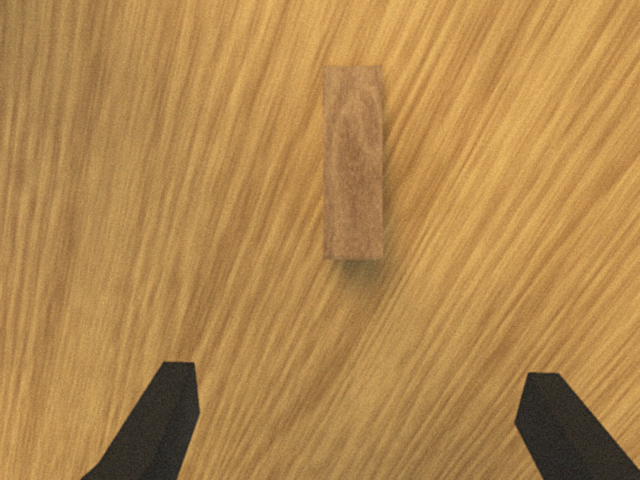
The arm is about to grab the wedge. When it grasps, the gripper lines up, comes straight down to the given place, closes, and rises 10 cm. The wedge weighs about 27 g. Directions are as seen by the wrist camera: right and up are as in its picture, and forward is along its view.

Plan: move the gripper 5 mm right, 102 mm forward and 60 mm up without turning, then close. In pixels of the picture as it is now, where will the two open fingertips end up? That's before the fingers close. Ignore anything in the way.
[269, 185] and [429, 189]

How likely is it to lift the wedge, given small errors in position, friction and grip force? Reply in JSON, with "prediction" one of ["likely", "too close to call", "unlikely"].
{"prediction": "likely"}
